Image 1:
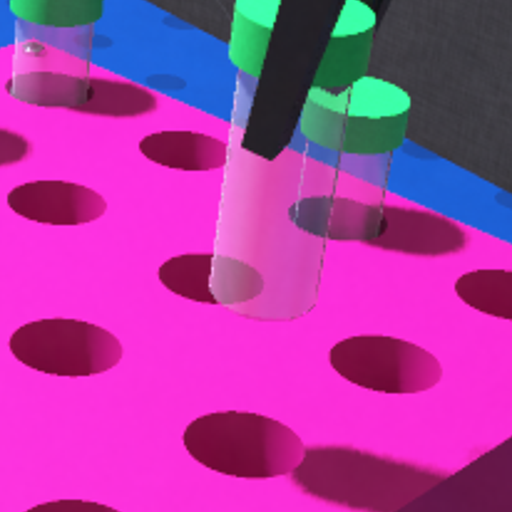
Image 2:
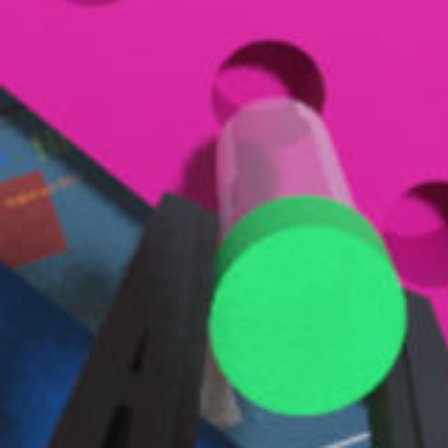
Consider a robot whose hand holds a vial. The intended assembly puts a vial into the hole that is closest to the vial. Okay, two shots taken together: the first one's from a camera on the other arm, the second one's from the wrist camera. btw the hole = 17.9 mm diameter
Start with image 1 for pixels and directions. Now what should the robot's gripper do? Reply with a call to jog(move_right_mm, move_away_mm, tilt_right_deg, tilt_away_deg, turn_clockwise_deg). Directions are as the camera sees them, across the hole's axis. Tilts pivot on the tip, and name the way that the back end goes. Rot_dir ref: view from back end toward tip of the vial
jog(0.4, 1.1, 0, 0, 0)
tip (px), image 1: (262, 297)
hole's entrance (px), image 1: (243, 443)
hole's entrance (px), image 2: (268, 95)
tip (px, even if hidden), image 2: (273, 150)
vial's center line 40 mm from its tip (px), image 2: (305, 304)
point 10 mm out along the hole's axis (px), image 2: (273, 116)
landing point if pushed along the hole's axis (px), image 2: (262, 91)
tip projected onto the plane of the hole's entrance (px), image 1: (240, 447)
